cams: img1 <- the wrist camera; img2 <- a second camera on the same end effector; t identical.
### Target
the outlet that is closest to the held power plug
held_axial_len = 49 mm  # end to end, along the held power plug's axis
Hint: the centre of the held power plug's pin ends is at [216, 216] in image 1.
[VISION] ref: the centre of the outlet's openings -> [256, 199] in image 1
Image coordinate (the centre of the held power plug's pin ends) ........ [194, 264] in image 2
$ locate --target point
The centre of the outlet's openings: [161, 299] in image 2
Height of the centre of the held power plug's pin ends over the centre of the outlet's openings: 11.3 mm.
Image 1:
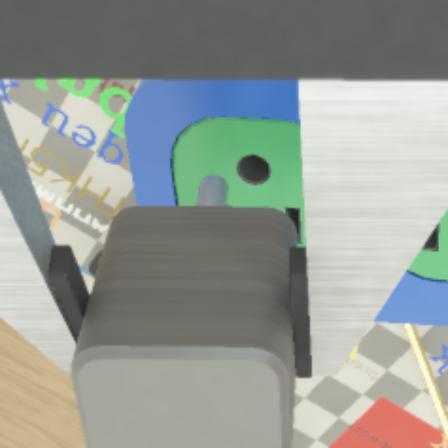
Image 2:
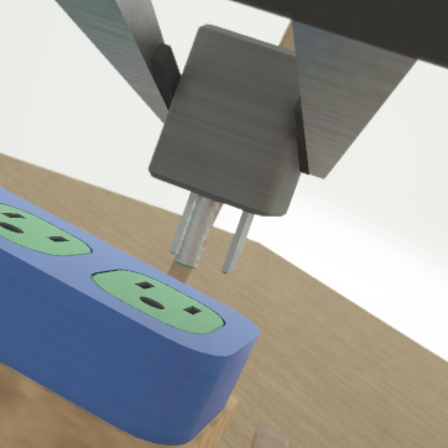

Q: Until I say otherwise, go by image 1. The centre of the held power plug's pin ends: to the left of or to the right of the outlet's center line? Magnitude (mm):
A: Left, 5.3 mm
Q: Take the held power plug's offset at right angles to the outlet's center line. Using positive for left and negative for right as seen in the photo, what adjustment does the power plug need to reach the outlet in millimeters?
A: -5.3 mm
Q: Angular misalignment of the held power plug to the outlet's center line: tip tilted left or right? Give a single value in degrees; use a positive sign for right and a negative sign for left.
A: -6
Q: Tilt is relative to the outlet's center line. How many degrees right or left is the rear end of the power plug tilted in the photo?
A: 6° right.
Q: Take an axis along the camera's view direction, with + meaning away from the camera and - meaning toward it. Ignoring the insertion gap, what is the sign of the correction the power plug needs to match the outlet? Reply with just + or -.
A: +
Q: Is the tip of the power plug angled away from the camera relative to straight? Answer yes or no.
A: yes
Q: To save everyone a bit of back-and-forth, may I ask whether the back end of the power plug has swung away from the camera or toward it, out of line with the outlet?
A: Toward
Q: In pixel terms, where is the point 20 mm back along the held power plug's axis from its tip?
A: [205, 290]
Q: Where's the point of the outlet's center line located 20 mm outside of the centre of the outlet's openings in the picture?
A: [234, 268]
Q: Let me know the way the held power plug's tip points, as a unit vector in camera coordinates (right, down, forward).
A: [0.02, -0.68, 0.73]
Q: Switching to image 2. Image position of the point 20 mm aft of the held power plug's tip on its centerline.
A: [225, 177]
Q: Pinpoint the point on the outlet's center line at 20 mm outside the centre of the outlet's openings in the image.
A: [200, 219]
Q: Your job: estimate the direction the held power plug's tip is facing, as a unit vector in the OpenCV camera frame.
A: [-0.33, 0.94, -0.02]
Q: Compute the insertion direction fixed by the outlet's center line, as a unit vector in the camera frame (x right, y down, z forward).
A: [-0.44, 0.90, -0.01]
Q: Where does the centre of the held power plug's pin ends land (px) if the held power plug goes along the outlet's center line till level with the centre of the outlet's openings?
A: [172, 310]
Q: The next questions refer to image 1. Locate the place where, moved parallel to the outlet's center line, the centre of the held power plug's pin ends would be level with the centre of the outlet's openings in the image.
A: [229, 178]
